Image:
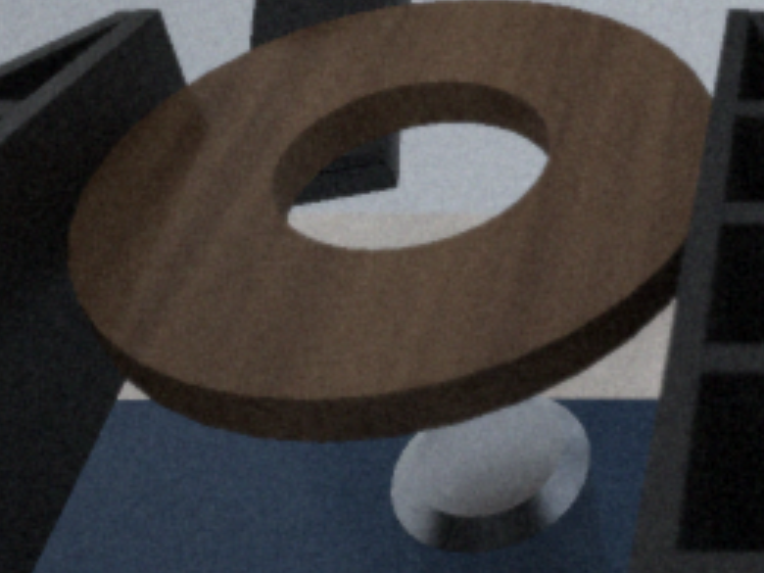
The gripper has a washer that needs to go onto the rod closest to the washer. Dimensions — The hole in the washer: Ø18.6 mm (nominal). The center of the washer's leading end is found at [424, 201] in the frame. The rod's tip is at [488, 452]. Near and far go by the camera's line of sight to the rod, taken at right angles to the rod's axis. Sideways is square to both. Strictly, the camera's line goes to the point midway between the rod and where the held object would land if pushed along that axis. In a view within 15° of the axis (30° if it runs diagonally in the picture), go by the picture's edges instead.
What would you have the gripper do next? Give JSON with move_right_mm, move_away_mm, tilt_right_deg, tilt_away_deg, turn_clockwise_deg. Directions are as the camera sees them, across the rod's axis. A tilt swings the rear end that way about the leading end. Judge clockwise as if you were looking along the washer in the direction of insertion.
{"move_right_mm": 0.2, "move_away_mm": 0.4, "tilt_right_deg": 0, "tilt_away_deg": 0, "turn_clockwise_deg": 0}
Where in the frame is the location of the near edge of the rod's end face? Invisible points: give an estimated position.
[502, 511]
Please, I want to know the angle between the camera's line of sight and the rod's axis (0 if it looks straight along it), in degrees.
41
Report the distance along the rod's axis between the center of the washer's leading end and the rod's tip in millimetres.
28.4 mm
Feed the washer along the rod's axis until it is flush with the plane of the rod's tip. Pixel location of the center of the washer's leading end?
[487, 456]
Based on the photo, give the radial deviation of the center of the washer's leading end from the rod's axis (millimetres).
0.4
